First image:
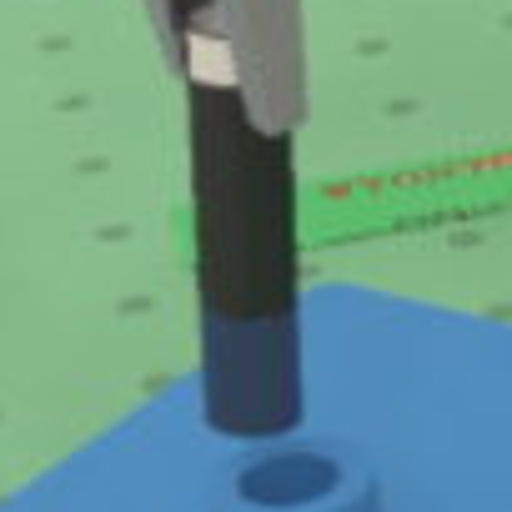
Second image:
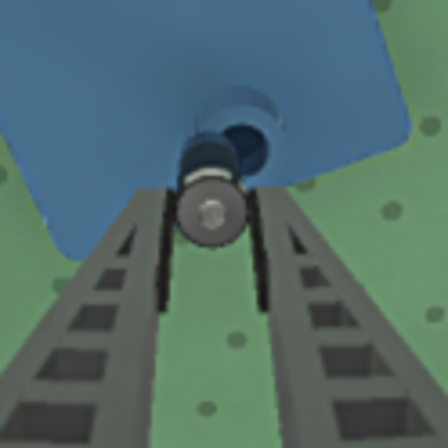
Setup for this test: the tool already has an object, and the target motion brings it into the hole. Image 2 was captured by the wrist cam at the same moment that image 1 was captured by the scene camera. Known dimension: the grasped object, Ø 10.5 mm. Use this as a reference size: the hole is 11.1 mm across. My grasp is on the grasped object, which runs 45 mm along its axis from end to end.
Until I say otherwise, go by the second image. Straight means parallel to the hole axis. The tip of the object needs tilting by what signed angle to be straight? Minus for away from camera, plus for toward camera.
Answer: +9°

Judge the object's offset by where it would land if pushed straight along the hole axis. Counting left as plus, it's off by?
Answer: 6.4 mm
